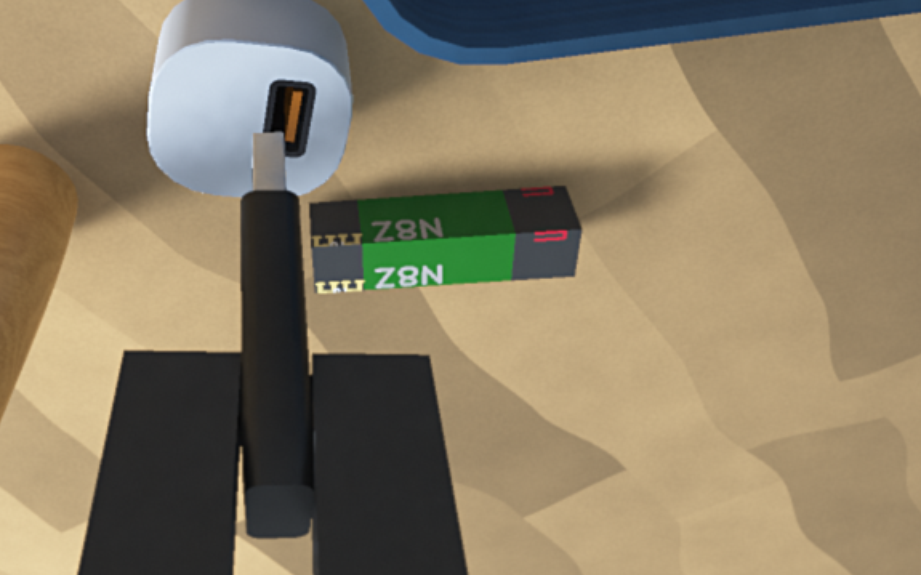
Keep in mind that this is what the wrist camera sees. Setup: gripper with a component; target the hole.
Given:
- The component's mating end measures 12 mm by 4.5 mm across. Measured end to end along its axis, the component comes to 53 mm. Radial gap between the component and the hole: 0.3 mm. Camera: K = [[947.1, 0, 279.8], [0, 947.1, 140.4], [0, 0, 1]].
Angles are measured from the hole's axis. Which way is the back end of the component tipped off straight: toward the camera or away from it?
The back end is tipped away from the camera.
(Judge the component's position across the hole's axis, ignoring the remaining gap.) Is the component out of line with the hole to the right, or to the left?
left
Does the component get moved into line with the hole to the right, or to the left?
right
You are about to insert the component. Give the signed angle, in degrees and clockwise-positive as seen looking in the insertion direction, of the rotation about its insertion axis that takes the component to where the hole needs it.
+6°
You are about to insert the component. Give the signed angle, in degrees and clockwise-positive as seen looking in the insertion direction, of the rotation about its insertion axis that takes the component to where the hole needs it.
+6°
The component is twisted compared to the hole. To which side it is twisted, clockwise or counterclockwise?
Counterclockwise
